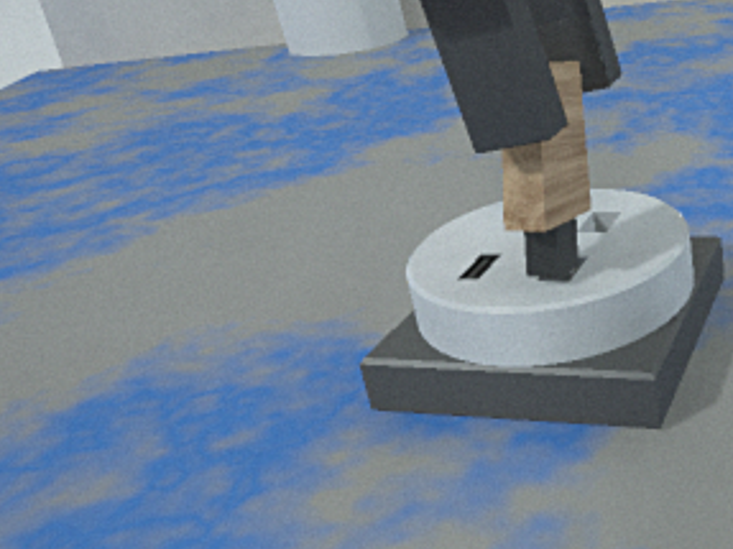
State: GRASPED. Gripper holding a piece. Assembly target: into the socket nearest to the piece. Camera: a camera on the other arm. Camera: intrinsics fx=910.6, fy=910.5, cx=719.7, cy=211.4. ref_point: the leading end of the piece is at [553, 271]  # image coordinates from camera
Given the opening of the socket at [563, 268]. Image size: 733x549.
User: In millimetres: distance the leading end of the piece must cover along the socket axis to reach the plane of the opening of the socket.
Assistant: 1.5 mm
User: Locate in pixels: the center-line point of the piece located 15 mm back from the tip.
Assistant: [549, 200]
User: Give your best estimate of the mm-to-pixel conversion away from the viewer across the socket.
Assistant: 2.0
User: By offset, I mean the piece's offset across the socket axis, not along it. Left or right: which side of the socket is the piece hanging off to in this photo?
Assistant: left
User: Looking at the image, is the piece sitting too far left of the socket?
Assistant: Yes
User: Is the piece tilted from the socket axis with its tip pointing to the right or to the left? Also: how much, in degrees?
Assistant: 5.9° left
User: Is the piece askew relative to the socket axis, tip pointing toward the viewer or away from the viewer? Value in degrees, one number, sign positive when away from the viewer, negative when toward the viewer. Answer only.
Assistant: -13.0
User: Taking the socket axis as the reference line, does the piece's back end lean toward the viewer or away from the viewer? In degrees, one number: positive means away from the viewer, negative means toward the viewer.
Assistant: +13.0
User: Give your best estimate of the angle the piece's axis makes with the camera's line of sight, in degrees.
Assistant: 77.4
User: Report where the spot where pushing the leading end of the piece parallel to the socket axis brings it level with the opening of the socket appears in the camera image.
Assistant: [554, 277]
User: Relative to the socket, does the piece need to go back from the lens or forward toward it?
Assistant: Back from the lens, 3.7 mm.
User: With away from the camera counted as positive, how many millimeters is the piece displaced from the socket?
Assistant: -3.7 mm
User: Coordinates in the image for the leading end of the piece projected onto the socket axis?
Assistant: [562, 262]
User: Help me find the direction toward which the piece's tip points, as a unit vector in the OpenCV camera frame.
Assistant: [0.02, 0.99, 0.16]
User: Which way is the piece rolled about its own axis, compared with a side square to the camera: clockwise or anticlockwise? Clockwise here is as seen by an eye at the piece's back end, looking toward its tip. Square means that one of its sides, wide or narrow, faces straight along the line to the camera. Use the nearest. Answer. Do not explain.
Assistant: clockwise
